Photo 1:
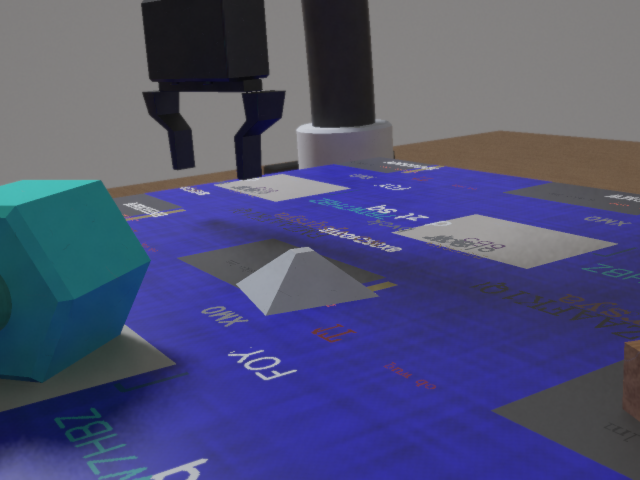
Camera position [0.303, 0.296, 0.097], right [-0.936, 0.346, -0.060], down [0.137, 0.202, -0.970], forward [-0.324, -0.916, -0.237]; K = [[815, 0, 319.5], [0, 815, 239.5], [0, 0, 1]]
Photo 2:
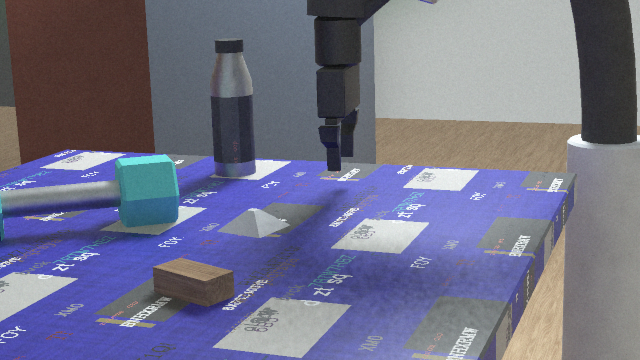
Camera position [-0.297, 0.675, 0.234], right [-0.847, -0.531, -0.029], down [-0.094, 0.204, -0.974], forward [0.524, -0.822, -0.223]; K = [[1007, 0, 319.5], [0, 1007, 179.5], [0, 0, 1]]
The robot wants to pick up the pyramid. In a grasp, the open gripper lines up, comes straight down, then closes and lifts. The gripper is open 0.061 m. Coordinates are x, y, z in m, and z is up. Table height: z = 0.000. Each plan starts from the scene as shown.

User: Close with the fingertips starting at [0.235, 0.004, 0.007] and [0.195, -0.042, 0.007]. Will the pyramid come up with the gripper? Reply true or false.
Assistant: false

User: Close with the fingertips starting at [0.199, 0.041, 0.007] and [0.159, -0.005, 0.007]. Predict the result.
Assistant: The fingers miss it, and close on air.
